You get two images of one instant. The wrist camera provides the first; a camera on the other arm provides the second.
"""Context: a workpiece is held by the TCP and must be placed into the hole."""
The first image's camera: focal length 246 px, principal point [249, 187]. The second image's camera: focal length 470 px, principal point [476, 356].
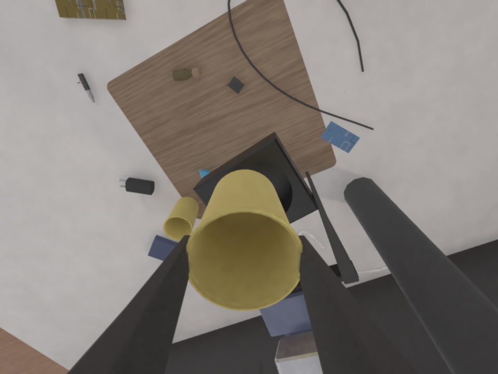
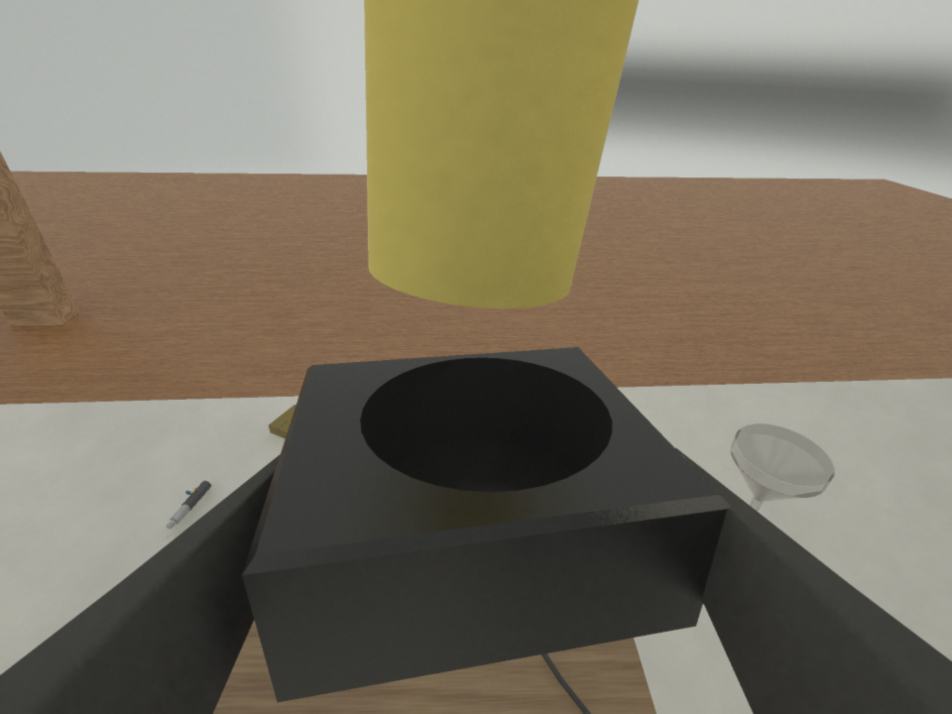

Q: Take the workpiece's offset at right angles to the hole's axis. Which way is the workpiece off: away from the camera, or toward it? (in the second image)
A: away
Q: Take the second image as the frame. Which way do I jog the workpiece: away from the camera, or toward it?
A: toward
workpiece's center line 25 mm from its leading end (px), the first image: [244, 215]
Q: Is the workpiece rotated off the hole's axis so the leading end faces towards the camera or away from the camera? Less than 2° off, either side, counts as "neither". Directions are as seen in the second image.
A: neither
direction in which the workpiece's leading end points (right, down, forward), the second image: [-0.11, 0.89, 0.43]
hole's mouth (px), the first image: [257, 195]
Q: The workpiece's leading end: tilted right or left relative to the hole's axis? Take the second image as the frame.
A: left
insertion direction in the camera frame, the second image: [-0.01, 0.91, 0.42]
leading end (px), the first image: [244, 200]
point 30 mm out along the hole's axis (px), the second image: [488, 286]
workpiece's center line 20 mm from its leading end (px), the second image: [480, 181]
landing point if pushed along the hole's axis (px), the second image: [470, 388]
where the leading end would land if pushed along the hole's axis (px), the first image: [248, 186]
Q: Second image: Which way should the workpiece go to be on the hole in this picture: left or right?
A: right
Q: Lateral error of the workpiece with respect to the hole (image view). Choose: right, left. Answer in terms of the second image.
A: Left
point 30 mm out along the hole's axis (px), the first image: [255, 210]
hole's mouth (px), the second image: [485, 408]
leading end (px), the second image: [470, 272]
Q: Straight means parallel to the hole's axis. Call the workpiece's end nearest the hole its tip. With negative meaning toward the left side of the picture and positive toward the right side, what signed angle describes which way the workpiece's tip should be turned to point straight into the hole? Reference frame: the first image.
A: +6°
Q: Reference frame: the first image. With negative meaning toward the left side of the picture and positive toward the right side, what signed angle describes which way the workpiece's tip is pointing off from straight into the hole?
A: -6°
